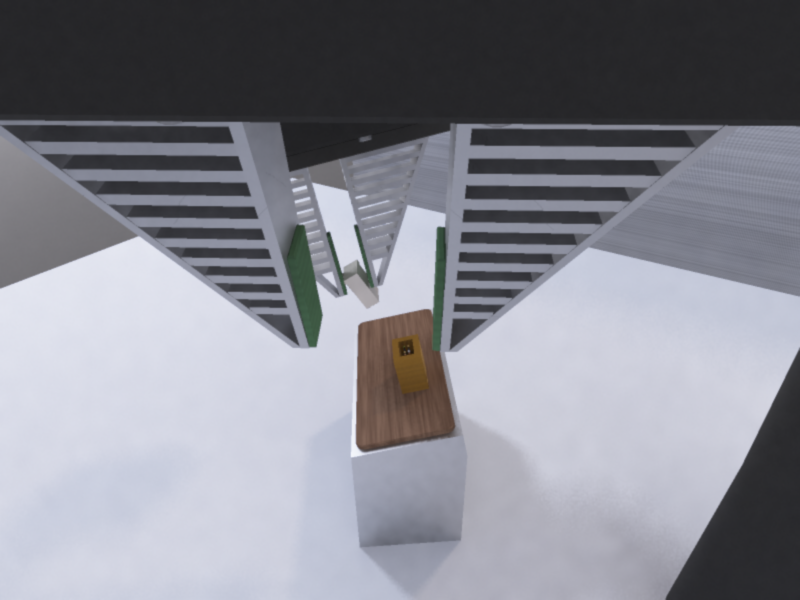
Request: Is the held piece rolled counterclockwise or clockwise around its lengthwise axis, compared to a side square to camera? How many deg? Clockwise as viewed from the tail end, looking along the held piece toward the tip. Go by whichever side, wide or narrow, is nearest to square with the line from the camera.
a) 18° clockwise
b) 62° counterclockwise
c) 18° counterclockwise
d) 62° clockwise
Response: a

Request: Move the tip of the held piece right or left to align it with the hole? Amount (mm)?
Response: right, 8.7 mm

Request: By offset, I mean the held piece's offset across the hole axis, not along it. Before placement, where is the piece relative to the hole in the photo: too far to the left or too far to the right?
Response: It's too far to the left.

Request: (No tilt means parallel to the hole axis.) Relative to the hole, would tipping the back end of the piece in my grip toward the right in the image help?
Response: Yes

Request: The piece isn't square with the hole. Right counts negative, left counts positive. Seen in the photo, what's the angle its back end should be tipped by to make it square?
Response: -20°

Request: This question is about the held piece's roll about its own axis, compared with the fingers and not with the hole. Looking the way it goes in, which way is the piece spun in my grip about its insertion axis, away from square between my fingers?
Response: Clockwise

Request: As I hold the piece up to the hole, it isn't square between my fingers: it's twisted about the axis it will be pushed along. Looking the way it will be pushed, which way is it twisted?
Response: Clockwise

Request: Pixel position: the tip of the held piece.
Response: [372, 299]

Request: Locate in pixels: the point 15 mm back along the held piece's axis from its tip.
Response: [353, 274]

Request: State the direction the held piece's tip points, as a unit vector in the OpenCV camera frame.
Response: [0.52, 0.70, 0.48]

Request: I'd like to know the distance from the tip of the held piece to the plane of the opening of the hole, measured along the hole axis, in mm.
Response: 29.9 mm

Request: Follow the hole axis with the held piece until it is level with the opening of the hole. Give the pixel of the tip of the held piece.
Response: [387, 351]

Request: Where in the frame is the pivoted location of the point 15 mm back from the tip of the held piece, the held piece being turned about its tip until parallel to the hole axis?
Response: [364, 270]
